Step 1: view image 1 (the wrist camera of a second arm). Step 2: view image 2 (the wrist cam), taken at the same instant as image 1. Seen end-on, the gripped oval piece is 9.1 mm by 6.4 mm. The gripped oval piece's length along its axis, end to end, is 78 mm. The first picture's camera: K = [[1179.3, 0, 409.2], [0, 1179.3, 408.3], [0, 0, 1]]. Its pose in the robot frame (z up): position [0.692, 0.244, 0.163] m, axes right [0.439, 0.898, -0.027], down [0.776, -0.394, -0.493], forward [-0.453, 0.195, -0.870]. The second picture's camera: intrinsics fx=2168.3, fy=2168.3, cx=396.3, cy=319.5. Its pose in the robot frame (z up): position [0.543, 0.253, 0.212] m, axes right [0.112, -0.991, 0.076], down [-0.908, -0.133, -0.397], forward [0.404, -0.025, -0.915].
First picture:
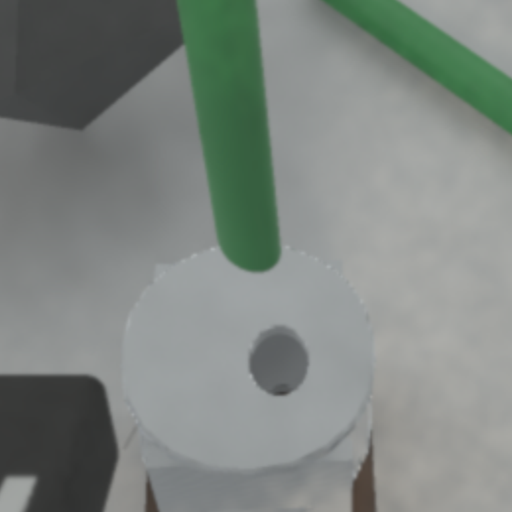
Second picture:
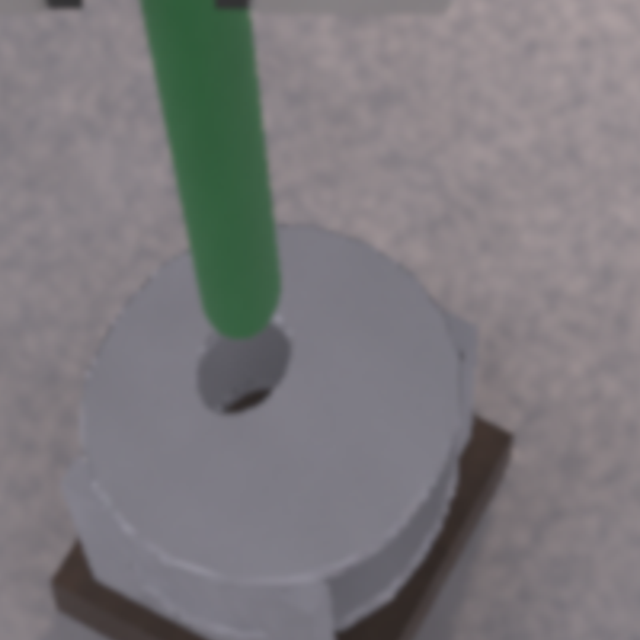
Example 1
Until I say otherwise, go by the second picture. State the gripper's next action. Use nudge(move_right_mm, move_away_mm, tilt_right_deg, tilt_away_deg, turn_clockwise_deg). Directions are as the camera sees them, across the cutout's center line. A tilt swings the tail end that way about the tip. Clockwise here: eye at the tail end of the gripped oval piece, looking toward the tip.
nudge(-0.6, 3.2, 0, 3, 28)
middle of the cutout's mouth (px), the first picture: [279, 359]
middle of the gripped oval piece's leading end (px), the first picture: [249, 242]
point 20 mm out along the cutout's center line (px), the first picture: [272, 263]
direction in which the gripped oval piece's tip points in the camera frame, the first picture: [-0.03, 0.54, 0.84]
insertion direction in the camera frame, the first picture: [-0.06, 0.50, 0.87]
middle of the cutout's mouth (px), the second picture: [243, 361]
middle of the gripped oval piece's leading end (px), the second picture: [240, 285]
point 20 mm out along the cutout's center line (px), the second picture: [227, 255]
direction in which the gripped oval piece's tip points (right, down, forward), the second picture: [0.00, 0.39, 0.92]
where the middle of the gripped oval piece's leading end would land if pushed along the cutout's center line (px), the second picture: [255, 394]
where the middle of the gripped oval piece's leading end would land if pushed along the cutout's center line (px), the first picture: [259, 345]
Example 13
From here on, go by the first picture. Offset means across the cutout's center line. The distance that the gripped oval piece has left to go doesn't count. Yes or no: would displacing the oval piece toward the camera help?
Yes
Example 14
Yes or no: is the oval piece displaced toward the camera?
No
